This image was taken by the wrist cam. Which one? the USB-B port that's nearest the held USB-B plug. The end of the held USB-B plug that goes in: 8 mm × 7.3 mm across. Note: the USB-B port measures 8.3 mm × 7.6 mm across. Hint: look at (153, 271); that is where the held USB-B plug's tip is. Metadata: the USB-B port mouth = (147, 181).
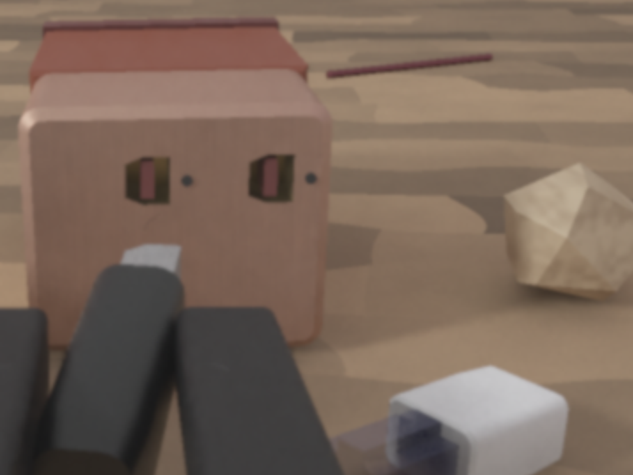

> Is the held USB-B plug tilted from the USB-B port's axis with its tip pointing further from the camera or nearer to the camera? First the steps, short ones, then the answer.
Tip at (153, 271)
30 mm back along its center line: (115, 394)
If it were straight, that would be at (159, 364)
The difference has a component of 29.3 px further from the camera
At about 8.35 px/mm, that's 29.3 / 8.35 = 3.5 mm
Its back end leans asin(3.5 / 30) = 7° that way, so its tip points nearer to the camera
=> nearer
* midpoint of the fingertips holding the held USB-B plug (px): (112, 353)
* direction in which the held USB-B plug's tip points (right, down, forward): [0.16, -0.50, 0.85]
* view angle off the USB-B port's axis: 15 degrees
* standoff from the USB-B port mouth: 44.9 mm
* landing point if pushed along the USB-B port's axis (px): (147, 181)
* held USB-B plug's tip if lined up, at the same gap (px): (153, 270)
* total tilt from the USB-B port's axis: 12 degrees
